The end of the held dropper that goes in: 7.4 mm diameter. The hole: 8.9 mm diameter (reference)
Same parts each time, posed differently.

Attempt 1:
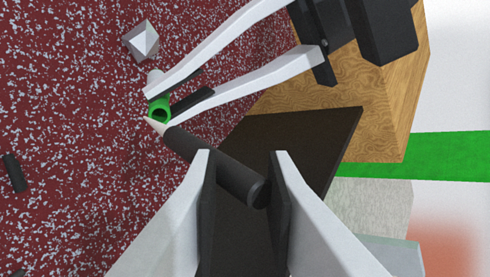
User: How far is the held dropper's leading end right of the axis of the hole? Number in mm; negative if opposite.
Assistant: -8.2
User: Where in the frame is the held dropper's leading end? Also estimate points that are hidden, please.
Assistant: (144, 117)

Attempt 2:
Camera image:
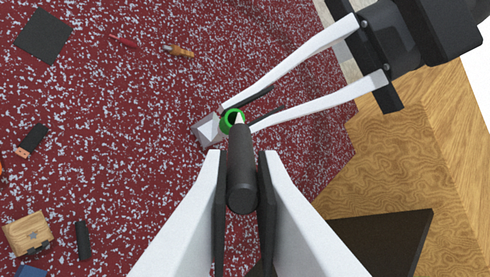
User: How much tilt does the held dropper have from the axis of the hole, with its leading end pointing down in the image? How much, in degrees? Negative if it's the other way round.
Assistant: -20
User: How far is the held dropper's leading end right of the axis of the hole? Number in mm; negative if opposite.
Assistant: 2.2
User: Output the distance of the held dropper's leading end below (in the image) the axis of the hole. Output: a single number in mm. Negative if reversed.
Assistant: -2.7
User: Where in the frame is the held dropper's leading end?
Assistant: (238, 113)

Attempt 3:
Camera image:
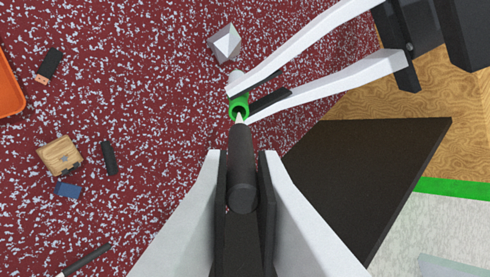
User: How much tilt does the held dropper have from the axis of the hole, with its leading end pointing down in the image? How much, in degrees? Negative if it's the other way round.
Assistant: 0
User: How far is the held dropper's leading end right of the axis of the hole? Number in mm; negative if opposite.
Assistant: 0.0
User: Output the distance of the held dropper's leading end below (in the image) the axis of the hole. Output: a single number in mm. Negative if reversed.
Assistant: 0.0
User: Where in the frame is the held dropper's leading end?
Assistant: (238, 113)

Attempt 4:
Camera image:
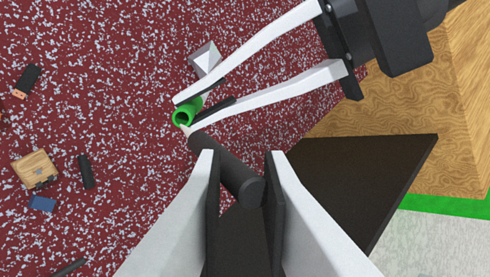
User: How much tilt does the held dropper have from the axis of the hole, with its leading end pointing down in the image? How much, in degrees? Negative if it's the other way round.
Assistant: 0
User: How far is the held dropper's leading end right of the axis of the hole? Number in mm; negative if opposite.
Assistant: 1.6
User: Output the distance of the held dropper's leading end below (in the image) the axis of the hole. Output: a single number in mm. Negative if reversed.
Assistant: 0.6
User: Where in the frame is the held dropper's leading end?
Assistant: (180, 125)

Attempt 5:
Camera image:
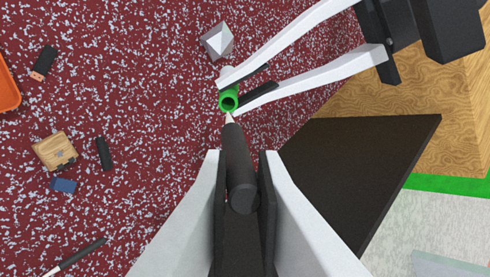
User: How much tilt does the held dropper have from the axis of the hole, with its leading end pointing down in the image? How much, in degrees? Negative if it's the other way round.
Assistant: 0
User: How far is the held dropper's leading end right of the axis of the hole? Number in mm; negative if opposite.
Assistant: -0.2
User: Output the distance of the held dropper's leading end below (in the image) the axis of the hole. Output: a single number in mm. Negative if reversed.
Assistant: 1.8
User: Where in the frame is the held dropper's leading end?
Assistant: (227, 112)

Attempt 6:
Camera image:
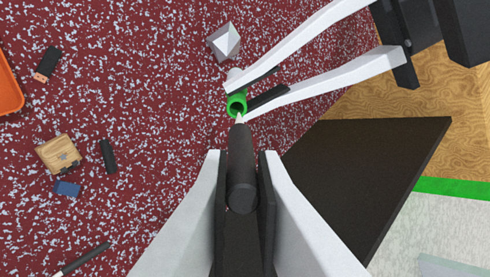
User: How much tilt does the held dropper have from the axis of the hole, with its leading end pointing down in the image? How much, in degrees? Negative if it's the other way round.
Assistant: 0
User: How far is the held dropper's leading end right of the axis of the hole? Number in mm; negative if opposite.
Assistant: 1.3
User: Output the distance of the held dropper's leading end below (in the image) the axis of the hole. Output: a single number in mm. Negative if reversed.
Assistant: 2.3
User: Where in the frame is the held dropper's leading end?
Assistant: (238, 113)

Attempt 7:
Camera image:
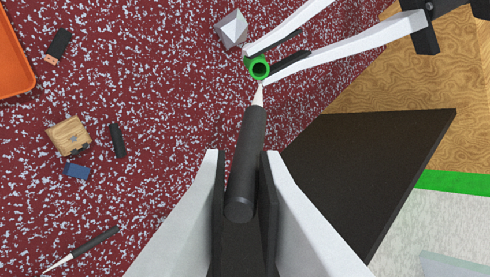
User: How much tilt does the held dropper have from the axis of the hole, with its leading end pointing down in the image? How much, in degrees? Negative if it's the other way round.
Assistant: -12
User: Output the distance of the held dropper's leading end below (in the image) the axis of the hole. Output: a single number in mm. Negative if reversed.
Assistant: 6.7
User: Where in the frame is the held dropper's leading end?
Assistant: (260, 84)

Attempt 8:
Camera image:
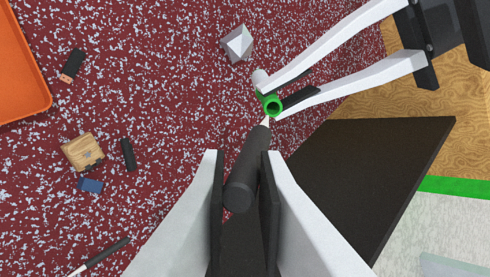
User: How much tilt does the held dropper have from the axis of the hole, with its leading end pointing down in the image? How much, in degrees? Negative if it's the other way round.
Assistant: 1
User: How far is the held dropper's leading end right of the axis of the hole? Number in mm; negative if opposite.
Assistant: -5.6
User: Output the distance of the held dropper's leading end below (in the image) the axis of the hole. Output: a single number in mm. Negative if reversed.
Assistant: -0.3
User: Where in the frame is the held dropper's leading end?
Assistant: (267, 116)
